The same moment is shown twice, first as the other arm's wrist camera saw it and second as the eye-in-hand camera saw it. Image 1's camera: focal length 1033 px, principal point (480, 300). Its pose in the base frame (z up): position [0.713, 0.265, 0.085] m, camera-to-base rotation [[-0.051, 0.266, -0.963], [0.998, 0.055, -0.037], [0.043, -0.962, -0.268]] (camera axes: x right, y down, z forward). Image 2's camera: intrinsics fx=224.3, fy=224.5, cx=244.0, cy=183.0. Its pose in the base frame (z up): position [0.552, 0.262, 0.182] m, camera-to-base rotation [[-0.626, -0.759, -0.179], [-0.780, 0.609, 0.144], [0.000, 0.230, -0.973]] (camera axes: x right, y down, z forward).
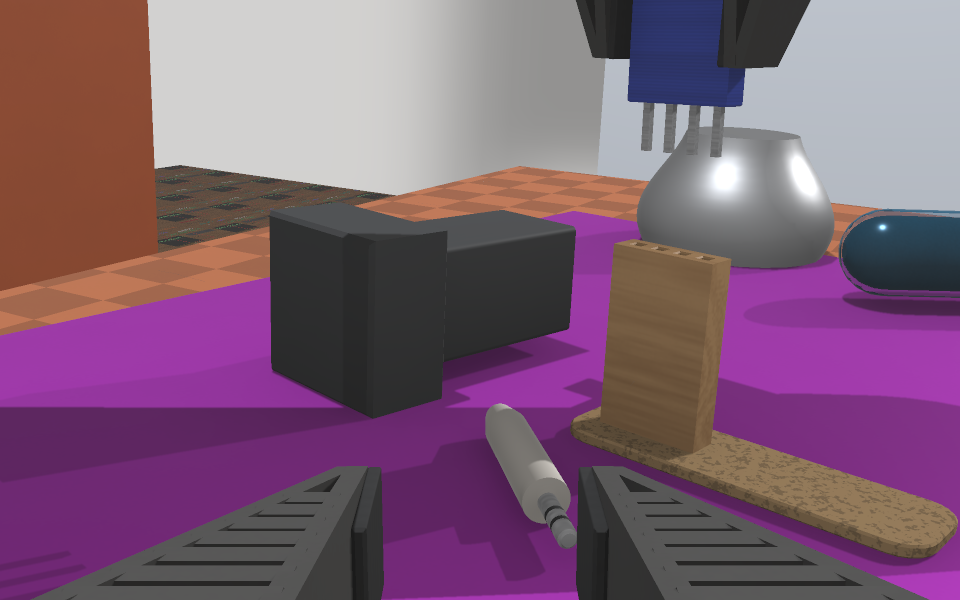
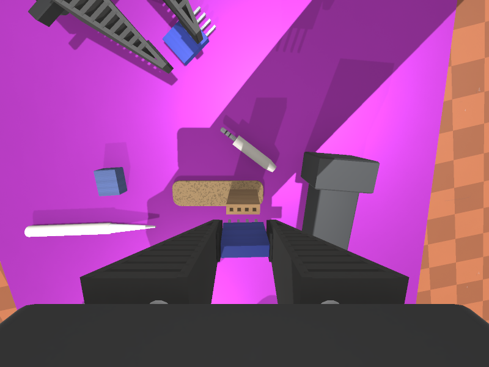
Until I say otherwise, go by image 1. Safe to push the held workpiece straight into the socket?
Yes. It's lined up and straight, so slide it straight in.
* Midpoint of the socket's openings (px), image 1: (671, 251)
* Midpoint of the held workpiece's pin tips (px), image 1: (680, 153)
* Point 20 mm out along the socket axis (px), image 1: (681, 149)
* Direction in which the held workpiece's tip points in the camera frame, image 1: [-0.02, 0.97, 0.23]
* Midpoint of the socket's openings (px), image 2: (243, 209)
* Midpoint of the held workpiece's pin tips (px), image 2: (242, 220)
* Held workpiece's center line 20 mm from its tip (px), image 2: (244, 236)
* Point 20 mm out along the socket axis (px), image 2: (242, 221)
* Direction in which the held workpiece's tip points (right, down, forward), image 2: [-0.04, -0.25, 0.97]
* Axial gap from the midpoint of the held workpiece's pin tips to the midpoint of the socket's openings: 19 mm
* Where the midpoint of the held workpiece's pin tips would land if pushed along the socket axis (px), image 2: (242, 209)
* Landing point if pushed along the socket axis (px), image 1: (670, 251)
